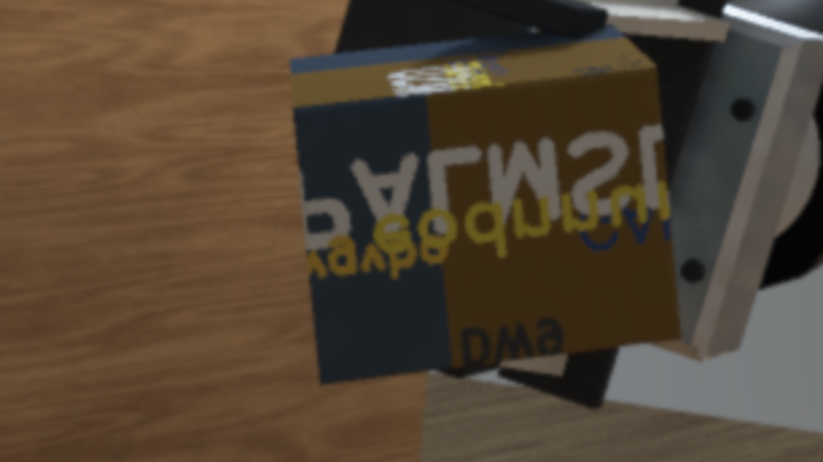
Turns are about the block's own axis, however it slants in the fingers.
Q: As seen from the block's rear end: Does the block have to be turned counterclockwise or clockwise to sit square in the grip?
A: Counterclockwise
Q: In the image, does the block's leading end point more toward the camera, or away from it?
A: Toward
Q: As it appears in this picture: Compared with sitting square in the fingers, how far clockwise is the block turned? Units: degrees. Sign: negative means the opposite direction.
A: -22.6
